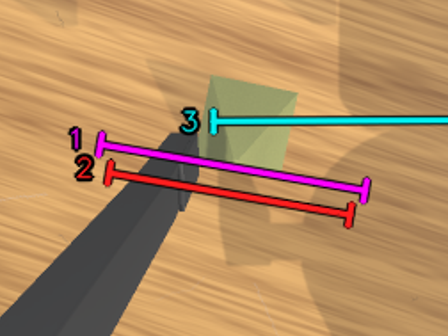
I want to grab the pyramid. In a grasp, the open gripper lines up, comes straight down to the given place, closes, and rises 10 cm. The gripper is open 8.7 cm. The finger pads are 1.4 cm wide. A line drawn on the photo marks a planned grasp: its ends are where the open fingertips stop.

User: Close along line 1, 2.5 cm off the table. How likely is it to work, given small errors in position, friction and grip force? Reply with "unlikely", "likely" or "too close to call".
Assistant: unlikely
